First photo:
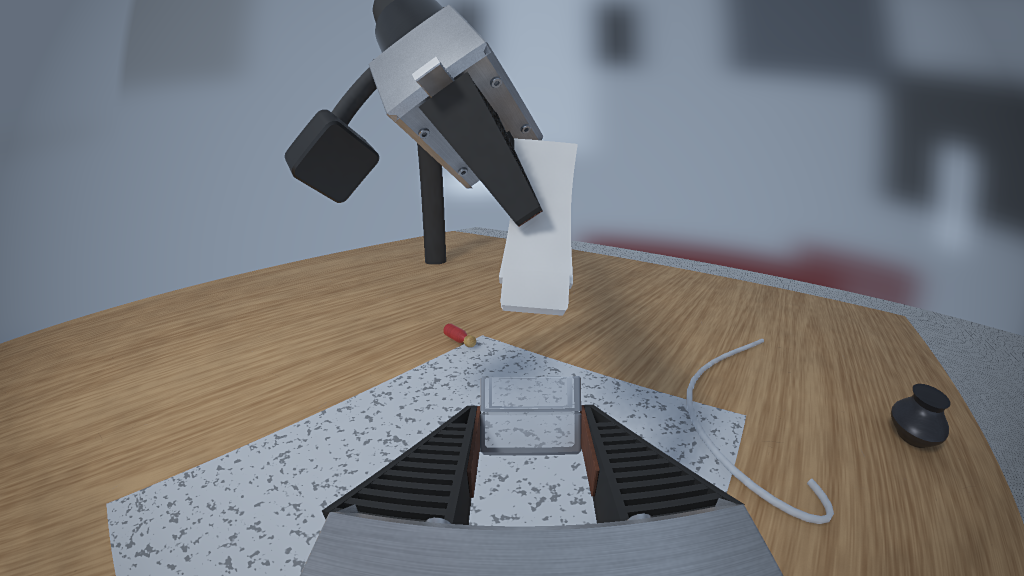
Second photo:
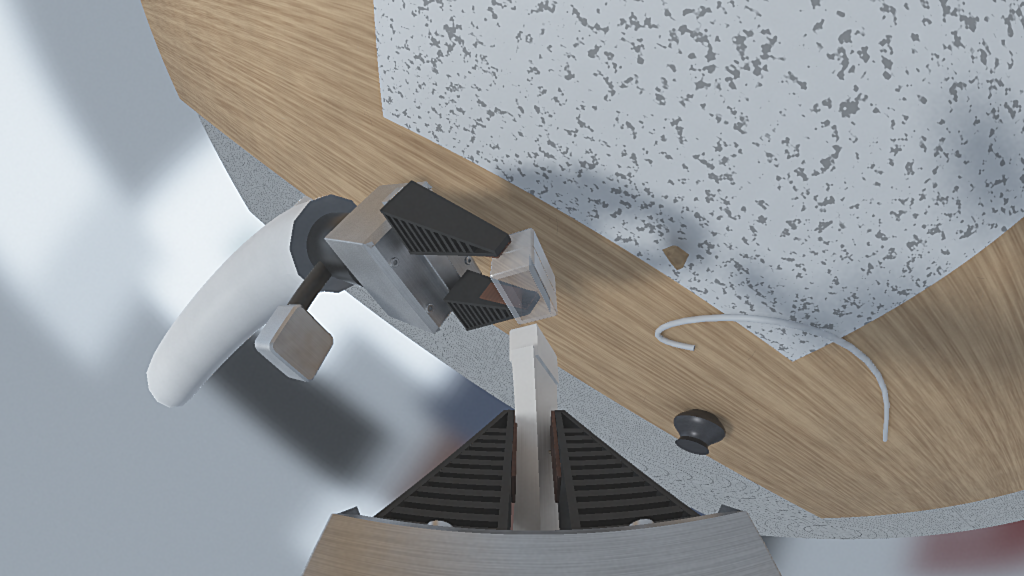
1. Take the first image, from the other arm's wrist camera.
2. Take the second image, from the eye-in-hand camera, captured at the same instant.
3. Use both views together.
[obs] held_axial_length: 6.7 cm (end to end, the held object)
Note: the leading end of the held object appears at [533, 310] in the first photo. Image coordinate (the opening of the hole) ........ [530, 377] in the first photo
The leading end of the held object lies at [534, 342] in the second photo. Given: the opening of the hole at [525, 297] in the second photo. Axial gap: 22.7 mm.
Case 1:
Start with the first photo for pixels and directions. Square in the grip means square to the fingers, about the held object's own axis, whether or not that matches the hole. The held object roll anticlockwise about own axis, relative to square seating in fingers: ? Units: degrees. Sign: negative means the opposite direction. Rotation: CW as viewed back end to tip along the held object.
22
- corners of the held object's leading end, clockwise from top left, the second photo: [510, 329], [536, 323], [555, 353], [532, 359]
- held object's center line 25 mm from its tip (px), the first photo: [538, 241]
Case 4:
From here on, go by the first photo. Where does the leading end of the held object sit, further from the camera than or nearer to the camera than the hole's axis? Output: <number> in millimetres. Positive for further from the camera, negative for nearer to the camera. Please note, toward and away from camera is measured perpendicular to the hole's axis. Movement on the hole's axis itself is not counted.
3.1
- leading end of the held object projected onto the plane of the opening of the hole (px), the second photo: [533, 297]
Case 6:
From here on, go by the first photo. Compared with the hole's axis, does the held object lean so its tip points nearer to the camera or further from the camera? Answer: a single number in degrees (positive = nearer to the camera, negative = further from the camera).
0
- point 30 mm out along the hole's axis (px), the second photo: [524, 359]
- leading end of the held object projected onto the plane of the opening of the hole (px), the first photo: [533, 377]
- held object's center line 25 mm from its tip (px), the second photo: [537, 406]
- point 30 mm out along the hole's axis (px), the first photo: [529, 287]
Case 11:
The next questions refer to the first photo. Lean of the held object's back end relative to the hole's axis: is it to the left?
no
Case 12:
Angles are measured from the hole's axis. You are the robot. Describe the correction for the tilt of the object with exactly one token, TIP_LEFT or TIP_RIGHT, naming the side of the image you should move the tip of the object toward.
TIP_RIGHT
